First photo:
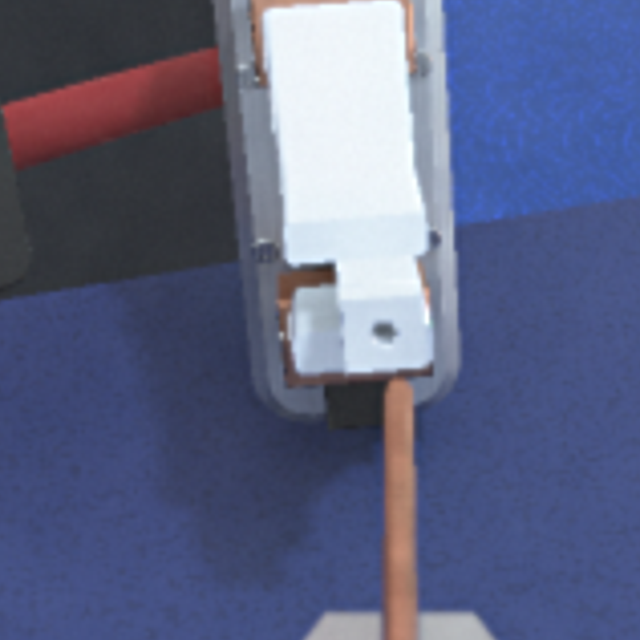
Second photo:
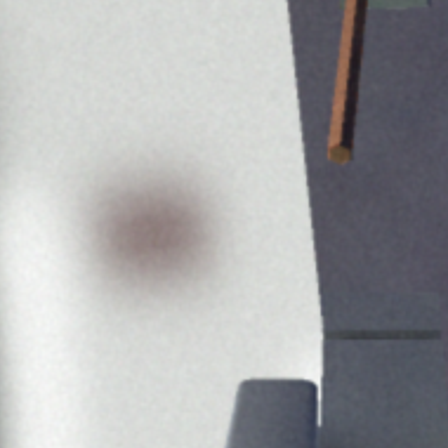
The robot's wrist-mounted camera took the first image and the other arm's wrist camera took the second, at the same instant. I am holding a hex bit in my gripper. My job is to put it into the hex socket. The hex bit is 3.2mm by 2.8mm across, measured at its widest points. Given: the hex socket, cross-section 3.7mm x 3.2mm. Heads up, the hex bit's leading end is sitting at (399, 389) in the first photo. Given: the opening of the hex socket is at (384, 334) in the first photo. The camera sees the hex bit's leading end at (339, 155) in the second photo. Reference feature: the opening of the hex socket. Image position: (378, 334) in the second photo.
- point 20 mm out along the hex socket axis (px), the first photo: (394, 391)
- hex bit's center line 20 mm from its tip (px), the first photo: (399, 474)
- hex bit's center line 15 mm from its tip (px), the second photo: (349, 72)
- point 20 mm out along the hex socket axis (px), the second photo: (375, 200)
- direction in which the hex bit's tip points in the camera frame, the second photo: [-0.10, 0.84, -0.54]
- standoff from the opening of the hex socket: 28.5 mm
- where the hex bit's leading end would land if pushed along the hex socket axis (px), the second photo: (337, 335)
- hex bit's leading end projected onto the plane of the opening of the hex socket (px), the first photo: (384, 306)
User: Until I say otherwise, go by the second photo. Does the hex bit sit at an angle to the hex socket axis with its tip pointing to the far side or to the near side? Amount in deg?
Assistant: 4° to the far side
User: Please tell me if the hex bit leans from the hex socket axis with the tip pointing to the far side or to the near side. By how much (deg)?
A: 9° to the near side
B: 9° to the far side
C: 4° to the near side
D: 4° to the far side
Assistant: D
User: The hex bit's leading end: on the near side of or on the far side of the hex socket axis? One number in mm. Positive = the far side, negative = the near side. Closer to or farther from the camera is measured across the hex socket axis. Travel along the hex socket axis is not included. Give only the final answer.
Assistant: +0.2
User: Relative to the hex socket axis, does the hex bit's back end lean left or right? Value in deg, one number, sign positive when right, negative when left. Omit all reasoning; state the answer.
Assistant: +4
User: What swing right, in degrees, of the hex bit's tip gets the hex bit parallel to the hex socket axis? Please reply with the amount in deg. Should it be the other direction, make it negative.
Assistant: +4
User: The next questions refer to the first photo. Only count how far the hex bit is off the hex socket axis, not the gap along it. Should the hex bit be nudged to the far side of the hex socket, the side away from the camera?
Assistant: Yes
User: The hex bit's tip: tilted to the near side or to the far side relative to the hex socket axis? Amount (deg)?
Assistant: 4° to the near side
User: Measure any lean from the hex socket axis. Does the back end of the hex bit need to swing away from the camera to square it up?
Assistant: No
